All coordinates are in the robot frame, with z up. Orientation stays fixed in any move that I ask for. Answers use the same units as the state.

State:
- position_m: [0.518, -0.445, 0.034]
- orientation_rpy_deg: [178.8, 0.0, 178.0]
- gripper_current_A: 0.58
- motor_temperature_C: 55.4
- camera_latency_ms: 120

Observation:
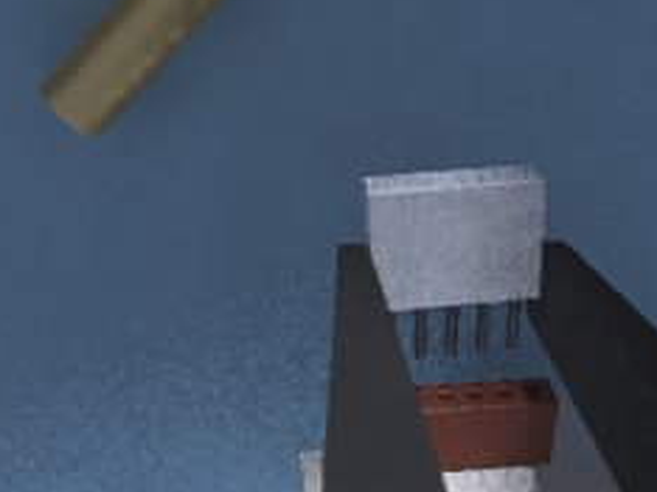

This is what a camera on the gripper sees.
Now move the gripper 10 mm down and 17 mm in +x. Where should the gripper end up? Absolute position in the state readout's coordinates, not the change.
[0.535, -0.445, 0.024]
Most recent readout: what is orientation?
[178.8, 0.0, 178.0]
